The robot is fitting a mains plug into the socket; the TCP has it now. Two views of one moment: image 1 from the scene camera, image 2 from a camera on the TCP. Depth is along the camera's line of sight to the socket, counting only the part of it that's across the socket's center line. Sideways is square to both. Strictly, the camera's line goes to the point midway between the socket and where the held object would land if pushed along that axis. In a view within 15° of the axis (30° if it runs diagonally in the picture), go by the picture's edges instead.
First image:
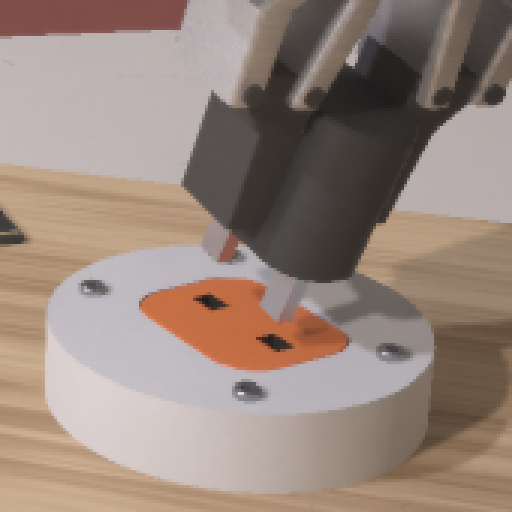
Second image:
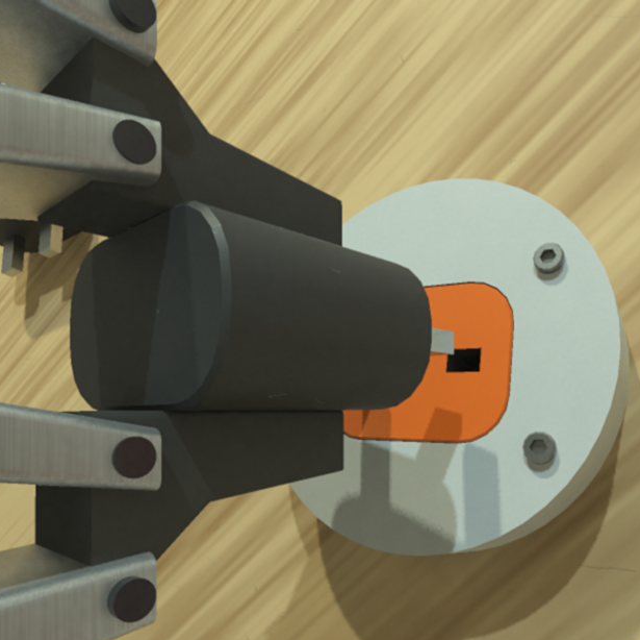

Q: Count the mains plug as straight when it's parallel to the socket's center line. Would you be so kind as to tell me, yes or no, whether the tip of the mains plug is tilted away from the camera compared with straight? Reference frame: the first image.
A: Yes
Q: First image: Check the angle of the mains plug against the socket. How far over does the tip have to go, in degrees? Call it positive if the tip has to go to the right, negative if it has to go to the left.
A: +17°
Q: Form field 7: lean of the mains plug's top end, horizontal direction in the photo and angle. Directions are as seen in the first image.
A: Right, 17°
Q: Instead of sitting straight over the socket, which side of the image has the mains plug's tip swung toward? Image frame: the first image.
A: Left
